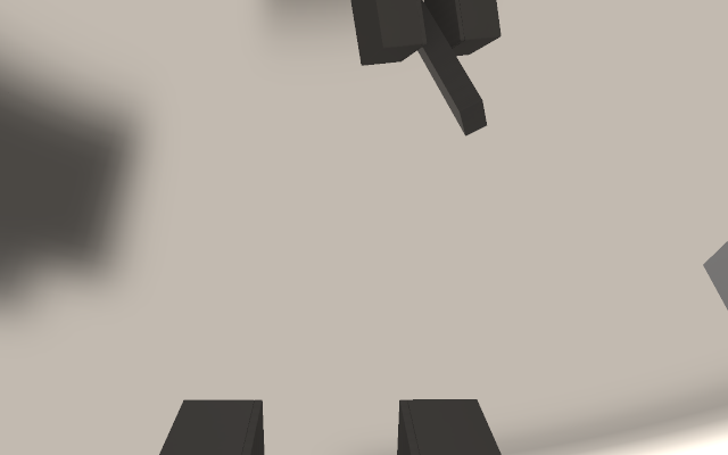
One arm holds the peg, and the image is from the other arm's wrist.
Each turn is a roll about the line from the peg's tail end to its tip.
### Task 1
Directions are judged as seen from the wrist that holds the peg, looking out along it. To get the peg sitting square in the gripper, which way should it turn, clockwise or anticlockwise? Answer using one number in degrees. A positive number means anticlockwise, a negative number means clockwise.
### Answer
29
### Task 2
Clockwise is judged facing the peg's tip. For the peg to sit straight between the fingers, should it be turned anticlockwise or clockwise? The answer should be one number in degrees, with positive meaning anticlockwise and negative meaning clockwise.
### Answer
-29
